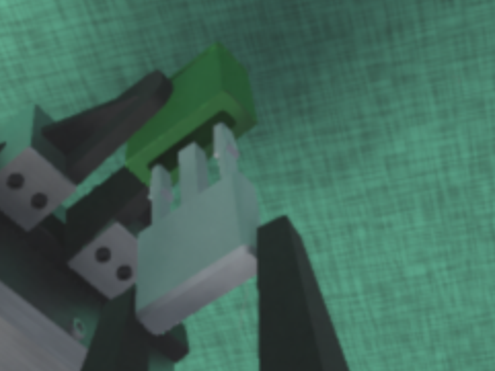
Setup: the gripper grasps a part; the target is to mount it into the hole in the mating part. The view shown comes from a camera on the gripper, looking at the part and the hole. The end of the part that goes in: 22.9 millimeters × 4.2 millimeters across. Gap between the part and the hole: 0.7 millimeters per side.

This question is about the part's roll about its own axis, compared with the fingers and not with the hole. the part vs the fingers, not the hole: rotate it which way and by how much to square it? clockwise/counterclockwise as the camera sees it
clockwise, 7°
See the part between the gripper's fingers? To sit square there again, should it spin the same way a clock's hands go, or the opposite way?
It should spin the same way as a clock's hands, by 7°.
